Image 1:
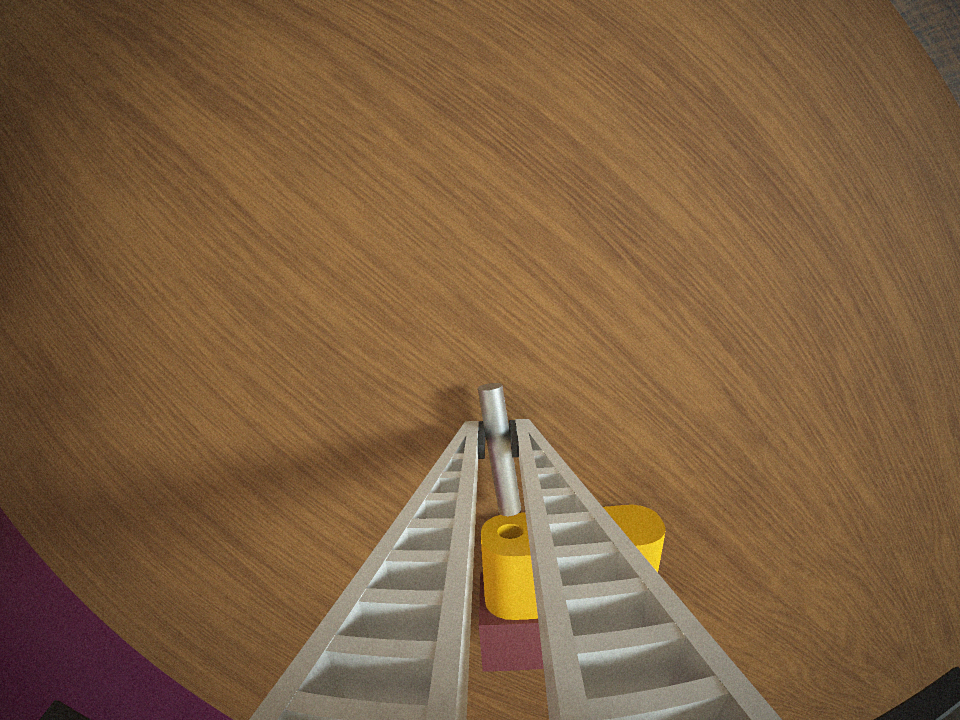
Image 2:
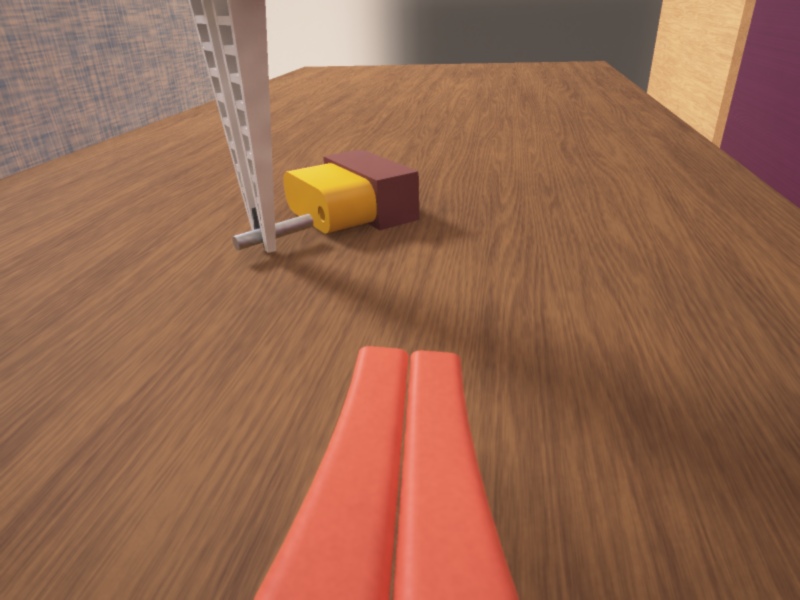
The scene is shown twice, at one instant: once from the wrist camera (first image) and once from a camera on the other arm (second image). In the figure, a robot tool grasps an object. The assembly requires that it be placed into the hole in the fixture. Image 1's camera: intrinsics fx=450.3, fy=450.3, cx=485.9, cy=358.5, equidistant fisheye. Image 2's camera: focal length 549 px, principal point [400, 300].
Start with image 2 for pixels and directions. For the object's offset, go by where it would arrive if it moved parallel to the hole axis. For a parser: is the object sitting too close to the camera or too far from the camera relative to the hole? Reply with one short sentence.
It is too far from the camera.

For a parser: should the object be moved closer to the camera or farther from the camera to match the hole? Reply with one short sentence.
It should be moved closer to the camera.

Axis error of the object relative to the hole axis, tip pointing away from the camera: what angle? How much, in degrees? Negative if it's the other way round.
6

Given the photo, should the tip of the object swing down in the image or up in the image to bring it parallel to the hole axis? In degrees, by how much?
down, 3 degrees
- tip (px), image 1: [509, 510]
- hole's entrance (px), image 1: [510, 531]
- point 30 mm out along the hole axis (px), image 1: [508, 453]
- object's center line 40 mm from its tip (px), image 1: [492, 400]
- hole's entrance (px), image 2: [321, 213]
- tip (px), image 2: [310, 220]
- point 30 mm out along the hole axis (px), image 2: [271, 226]
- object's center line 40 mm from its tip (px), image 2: [243, 241]
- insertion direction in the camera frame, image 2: [0.84, -0.29, 0.46]
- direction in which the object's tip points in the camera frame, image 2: [0.77, -0.34, 0.53]
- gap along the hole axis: 7 mm
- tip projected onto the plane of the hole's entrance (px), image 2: [321, 217]
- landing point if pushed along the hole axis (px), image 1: [510, 527]
